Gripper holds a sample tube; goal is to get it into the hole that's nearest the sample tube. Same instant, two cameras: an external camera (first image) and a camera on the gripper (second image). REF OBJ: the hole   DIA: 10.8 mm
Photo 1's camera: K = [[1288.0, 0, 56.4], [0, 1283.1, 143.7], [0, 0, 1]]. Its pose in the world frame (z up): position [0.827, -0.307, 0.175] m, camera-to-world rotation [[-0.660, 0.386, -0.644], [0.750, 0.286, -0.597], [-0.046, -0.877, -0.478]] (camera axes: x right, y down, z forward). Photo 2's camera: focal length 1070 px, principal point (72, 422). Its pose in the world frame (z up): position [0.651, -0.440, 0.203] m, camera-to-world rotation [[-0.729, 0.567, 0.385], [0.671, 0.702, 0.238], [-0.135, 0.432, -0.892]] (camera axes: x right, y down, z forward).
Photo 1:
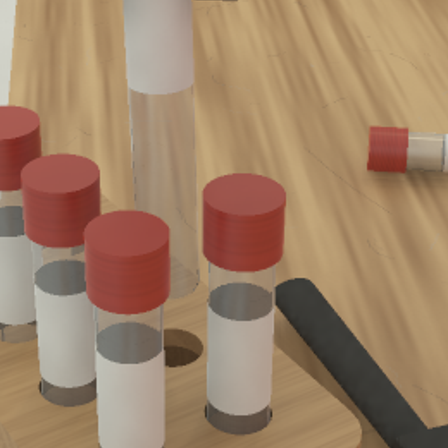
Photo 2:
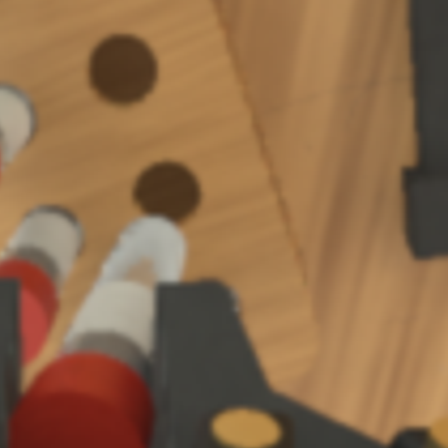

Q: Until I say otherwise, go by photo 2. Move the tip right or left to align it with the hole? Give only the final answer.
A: Right
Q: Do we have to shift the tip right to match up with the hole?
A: Yes
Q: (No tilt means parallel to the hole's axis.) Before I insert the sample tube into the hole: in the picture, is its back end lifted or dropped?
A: Lifted
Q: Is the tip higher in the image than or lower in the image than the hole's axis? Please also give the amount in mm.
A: Lower, 4 mm
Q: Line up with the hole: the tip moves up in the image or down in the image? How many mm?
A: Up, 4 mm
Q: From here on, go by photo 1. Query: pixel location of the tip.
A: (169, 284)
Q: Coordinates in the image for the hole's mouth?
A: (171, 347)
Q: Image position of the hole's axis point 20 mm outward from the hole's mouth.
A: (171, 251)
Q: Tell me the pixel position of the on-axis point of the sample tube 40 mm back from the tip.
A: (159, 59)
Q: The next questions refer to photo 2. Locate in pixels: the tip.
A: (151, 249)
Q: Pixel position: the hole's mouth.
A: (166, 195)
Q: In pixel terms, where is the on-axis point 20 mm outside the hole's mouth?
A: (158, 230)
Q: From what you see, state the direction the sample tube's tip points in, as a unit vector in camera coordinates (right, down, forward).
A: [0.16, -0.38, 0.91]
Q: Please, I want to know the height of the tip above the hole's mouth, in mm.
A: 16 mm
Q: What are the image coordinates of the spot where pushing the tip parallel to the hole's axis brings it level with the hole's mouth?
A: (158, 220)
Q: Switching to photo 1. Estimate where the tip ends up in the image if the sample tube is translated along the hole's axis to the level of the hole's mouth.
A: (169, 362)
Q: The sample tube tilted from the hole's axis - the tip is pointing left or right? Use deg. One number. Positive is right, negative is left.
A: 1.8
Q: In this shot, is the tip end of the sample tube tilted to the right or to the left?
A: It's tilted to the right.
